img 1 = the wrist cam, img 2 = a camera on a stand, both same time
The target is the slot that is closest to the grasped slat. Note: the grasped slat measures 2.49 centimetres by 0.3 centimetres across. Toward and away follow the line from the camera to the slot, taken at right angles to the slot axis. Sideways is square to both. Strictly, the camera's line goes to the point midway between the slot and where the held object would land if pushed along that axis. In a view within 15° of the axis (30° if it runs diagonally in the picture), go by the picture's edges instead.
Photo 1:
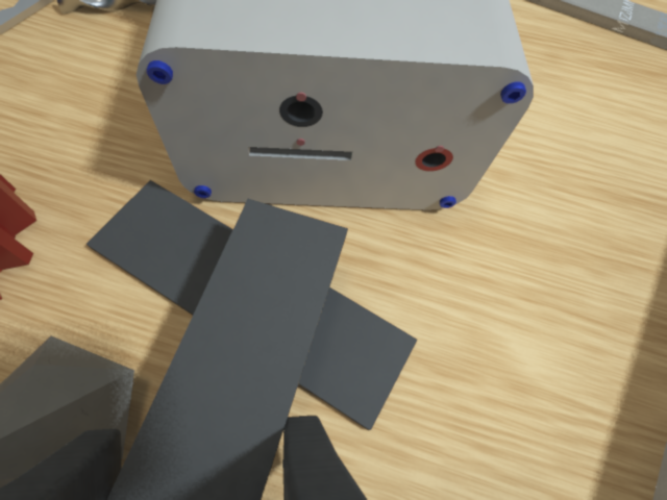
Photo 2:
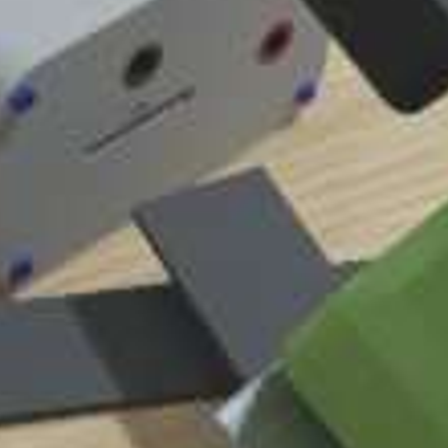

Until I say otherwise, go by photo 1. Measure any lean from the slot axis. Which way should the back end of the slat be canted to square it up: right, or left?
It should be canted right.
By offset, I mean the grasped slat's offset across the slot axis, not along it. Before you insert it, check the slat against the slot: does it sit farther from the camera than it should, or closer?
Farther
